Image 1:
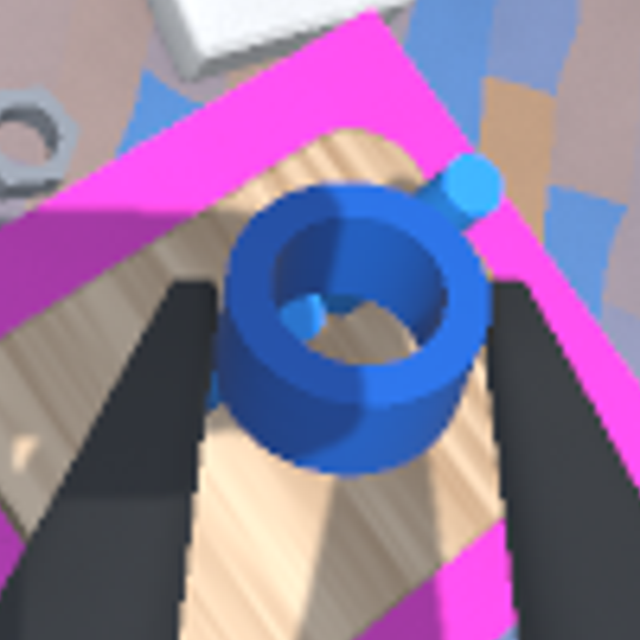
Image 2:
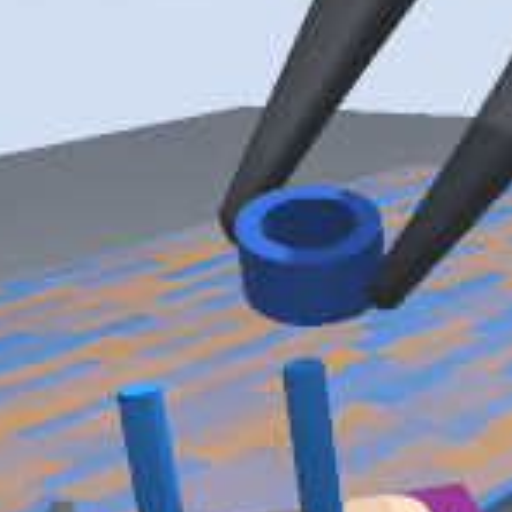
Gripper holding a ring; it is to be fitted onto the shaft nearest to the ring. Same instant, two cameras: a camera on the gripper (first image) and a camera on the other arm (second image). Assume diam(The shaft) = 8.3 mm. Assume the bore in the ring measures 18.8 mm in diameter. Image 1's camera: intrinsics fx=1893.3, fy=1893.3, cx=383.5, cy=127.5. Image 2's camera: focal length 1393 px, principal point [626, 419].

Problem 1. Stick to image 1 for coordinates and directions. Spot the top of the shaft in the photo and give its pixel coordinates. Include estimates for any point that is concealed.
[290, 310]
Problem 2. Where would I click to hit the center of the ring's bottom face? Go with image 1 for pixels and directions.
[338, 363]
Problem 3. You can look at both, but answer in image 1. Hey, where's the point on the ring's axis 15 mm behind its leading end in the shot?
[359, 288]
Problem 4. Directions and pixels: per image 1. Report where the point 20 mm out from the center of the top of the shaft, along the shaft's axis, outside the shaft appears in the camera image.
[351, 262]
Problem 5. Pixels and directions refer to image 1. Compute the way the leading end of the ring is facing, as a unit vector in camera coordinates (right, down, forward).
[-0.16, 0.62, 0.77]
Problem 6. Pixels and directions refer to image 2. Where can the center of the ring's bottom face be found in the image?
[315, 285]
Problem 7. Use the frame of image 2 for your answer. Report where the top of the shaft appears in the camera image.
[302, 364]
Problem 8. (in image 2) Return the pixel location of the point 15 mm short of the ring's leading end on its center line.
[309, 222]
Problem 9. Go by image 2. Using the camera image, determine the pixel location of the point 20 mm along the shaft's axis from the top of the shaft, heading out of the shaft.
[290, 267]
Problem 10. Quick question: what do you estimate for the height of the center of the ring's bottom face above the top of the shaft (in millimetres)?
13.6 mm
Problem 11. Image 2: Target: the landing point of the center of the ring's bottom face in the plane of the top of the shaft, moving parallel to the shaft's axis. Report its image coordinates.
[323, 349]
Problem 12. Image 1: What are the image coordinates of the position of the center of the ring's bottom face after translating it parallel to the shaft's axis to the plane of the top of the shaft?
[297, 391]
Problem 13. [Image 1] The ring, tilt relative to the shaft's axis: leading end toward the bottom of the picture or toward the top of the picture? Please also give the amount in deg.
Down, 17 degrees
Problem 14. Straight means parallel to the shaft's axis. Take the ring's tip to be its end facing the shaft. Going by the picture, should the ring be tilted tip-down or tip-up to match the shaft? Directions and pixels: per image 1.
tip-up
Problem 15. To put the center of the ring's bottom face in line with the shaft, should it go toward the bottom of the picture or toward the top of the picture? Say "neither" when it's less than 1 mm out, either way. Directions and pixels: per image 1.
Up
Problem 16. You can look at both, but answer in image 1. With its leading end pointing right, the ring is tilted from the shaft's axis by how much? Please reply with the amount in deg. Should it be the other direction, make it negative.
12
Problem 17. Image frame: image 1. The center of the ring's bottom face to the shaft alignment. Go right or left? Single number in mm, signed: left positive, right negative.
1.0
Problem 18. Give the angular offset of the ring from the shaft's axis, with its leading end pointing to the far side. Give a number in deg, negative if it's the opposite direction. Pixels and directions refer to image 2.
21
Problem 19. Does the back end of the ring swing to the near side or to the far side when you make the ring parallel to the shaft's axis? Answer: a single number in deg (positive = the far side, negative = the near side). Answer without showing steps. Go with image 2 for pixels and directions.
21
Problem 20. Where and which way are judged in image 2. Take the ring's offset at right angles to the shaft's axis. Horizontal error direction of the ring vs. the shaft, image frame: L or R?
R
